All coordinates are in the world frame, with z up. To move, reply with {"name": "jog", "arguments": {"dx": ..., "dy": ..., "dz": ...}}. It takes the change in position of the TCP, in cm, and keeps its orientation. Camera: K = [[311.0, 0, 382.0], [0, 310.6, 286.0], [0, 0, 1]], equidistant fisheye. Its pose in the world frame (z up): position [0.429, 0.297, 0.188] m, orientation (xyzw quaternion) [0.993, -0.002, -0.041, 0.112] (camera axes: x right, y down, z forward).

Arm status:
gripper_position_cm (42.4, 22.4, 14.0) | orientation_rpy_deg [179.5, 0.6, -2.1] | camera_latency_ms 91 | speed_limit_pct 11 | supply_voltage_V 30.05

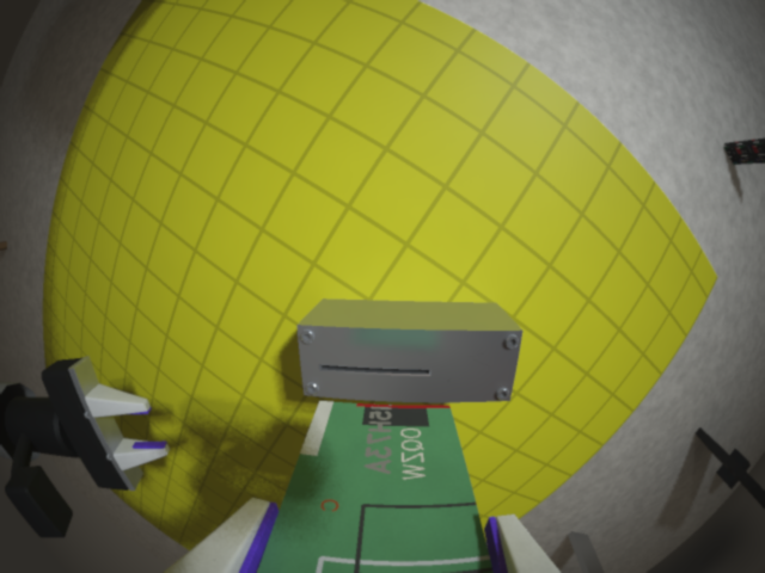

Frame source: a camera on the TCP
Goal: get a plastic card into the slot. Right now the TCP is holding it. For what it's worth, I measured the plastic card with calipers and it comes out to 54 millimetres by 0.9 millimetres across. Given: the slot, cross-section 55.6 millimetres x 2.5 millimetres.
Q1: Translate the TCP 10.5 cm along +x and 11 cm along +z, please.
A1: {"name": "jog", "arguments": {"dx": 10.5, "dy": 0.0, "dz": 11.0}}
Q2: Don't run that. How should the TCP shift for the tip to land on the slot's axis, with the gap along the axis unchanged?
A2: {"name": "jog", "arguments": {"dx": -0.8, "dy": 0.0, "dz": 0.0}}
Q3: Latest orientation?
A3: [179.5, 0.6, -2.1]
